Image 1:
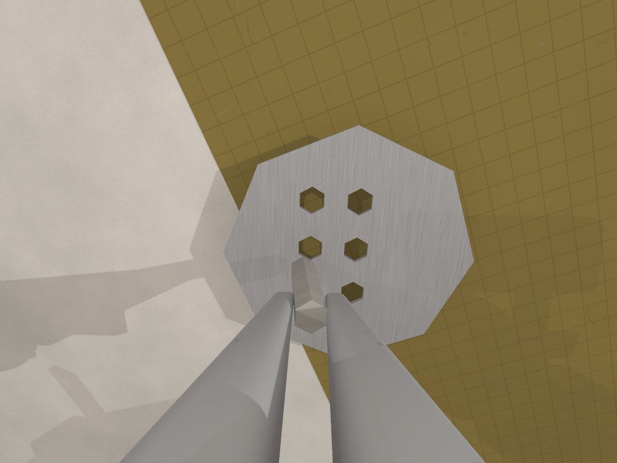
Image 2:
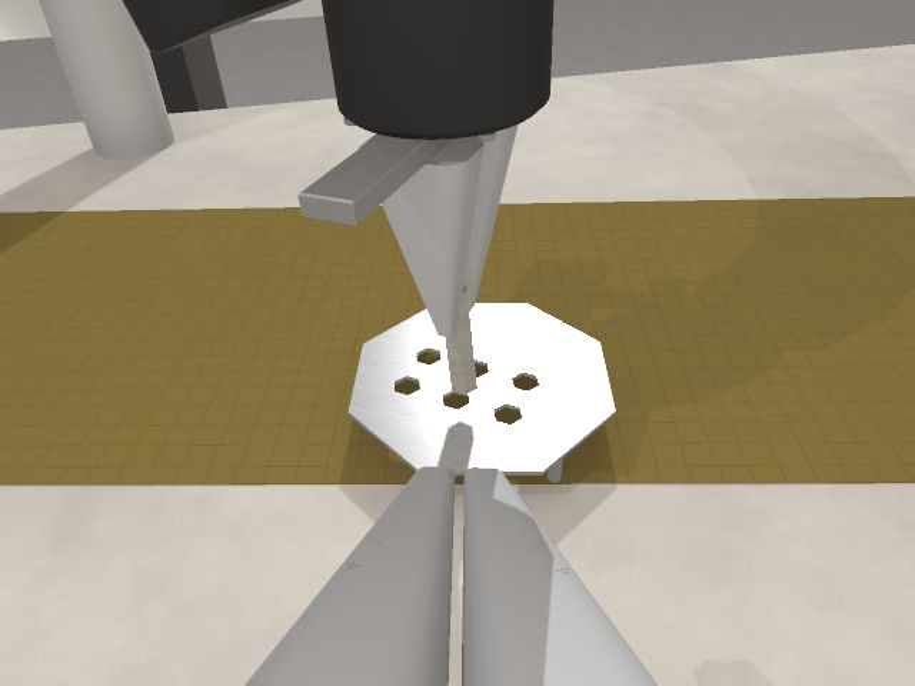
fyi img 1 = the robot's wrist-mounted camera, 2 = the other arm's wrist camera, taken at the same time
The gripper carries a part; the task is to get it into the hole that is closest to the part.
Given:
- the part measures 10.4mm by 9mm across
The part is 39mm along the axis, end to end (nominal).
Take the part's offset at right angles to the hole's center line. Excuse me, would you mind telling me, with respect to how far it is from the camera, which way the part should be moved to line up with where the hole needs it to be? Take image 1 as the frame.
Nearer the camera

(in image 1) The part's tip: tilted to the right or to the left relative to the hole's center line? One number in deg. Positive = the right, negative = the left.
-5

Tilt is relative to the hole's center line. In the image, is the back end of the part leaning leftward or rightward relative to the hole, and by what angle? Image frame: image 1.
Rightward, 5°

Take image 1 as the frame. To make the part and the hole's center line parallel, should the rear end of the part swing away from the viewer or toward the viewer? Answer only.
Away

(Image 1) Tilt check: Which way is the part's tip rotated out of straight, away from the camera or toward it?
The tip is rotated 7° away from the camera.

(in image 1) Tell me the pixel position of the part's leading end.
(302, 269)

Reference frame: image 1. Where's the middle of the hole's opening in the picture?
(310, 248)

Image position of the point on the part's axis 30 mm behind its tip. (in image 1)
(308, 302)

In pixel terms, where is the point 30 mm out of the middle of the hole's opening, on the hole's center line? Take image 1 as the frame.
(309, 283)

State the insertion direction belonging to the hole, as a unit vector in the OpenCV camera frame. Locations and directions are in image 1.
[0.02, -0.34, 0.94]

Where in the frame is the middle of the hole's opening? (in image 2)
(456, 399)

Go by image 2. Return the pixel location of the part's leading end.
(464, 386)

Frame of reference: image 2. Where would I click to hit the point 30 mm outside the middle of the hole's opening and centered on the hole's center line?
(453, 336)

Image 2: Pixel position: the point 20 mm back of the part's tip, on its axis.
(458, 339)

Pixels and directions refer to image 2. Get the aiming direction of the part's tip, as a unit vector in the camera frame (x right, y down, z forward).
[0.10, 0.85, 0.51]

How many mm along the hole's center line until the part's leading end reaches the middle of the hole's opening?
10 mm

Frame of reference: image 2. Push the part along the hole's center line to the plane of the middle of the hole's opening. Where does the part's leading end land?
(464, 407)

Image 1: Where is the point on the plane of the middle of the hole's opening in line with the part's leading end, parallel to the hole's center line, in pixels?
(303, 258)

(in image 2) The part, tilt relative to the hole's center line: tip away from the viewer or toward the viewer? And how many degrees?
Toward, 7°

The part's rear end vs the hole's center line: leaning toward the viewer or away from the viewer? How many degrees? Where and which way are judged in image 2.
Away, 7°
